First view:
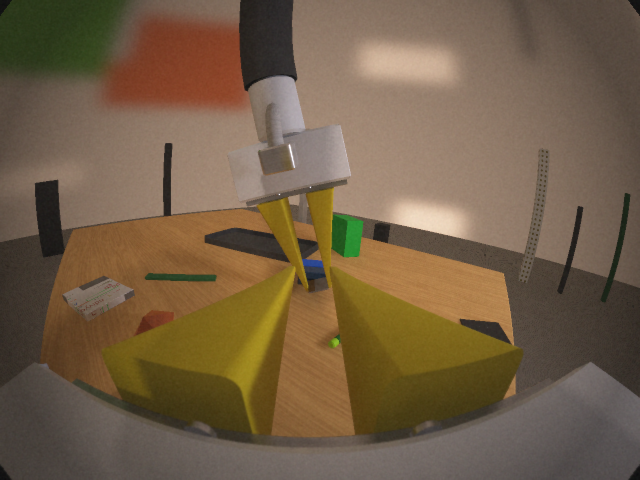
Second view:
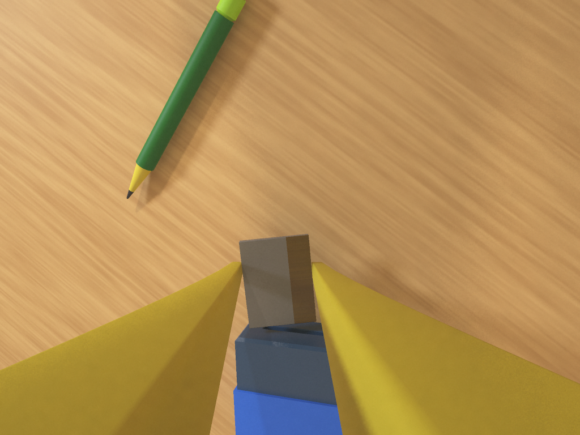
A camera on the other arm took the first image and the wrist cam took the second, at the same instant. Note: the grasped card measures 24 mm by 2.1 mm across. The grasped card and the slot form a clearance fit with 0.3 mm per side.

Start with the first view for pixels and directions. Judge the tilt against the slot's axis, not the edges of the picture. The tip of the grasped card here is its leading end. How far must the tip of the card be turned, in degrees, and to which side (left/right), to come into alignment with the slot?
5 degrees, right

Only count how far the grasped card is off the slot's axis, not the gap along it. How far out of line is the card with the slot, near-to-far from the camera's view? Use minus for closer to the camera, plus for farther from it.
-2.6 mm

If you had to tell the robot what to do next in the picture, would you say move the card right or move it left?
I'd say move it left.

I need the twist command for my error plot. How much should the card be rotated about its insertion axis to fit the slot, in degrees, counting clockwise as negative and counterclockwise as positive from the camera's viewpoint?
-17°
